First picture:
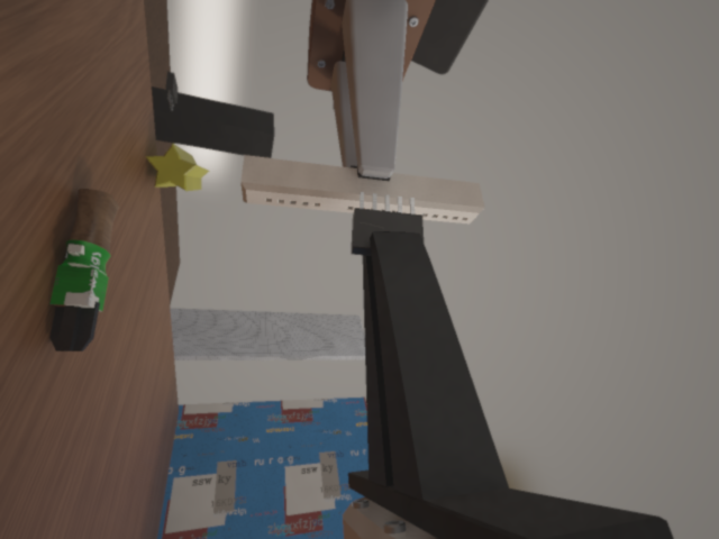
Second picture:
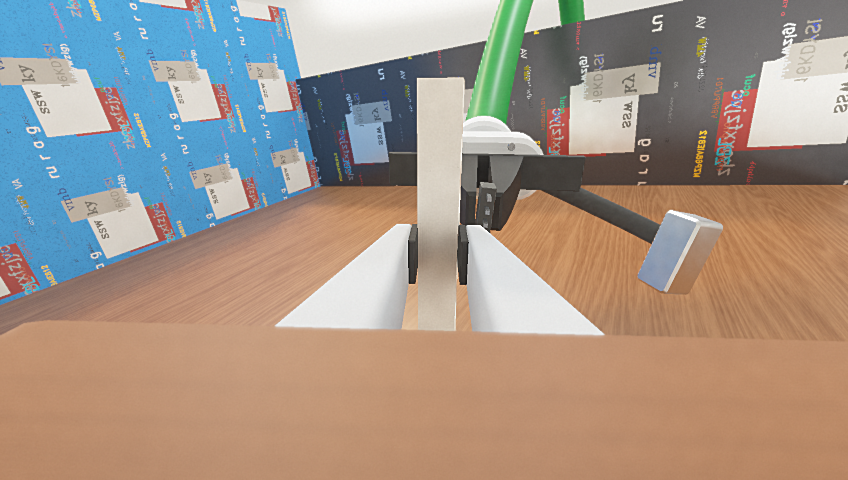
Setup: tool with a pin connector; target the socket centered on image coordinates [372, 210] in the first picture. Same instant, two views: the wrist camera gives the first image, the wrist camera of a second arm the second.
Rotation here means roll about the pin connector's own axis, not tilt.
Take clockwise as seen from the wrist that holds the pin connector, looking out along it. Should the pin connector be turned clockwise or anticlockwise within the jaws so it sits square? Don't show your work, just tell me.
clockwise

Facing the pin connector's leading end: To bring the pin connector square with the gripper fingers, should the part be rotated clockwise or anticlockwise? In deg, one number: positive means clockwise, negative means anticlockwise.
-4

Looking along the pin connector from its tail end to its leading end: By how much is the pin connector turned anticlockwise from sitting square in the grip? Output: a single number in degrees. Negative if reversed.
4

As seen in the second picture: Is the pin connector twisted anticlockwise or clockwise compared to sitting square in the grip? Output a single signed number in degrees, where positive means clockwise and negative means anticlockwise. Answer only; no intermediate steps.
4
